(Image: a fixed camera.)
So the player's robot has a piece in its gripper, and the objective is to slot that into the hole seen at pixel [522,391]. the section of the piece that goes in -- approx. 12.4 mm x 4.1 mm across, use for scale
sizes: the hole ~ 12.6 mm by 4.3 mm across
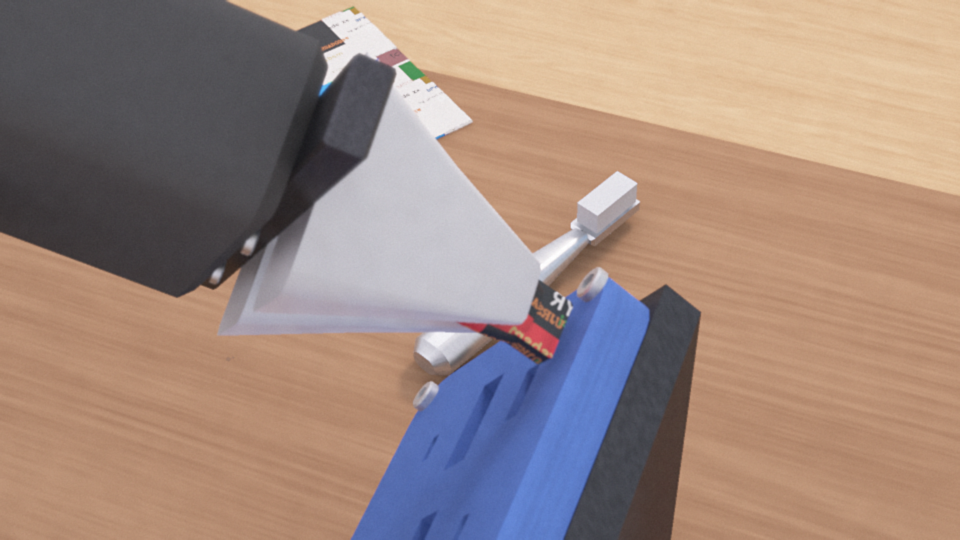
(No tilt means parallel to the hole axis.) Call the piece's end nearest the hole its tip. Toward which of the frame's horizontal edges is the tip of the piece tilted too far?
Toward the top edge

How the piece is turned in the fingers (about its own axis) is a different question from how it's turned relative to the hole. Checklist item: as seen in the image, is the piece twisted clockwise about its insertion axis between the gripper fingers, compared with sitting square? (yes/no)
No

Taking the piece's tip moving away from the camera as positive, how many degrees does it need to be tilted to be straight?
-3°

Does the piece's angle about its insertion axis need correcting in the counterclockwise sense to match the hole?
Yes.

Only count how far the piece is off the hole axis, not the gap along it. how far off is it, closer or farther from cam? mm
closer, 3.6 mm

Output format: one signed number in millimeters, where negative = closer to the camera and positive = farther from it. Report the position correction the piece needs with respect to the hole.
3.6

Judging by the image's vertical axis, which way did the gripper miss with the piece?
Up
